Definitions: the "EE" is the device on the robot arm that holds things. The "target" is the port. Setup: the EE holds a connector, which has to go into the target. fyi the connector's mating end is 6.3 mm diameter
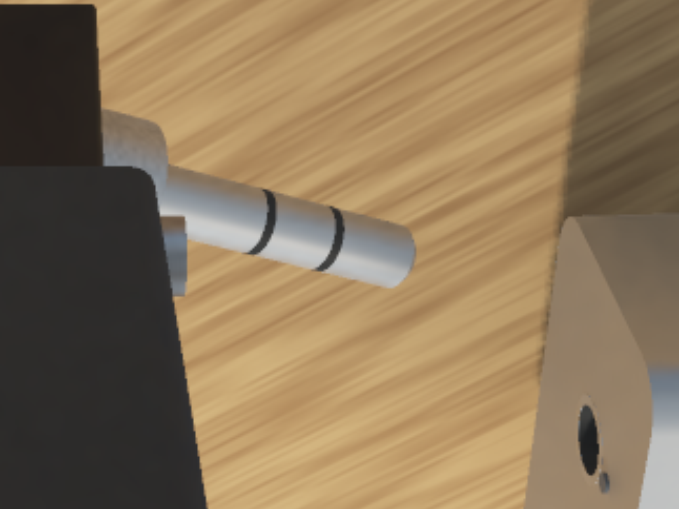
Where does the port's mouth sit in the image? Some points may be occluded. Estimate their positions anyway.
[588, 440]
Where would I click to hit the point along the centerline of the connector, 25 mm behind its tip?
[180, 202]
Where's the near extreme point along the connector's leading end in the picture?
[415, 259]
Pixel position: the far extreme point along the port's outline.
[578, 438]
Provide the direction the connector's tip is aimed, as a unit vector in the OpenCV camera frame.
[0.90, 0.22, 0.37]
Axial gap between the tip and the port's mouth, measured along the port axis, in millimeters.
17.3 mm
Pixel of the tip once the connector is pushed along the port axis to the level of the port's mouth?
[579, 253]
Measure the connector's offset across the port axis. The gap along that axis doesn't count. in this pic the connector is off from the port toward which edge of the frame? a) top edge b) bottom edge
a
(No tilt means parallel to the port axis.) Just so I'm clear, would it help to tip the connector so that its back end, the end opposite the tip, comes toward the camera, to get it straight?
No
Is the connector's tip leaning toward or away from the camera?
It's leaning away from the camera.
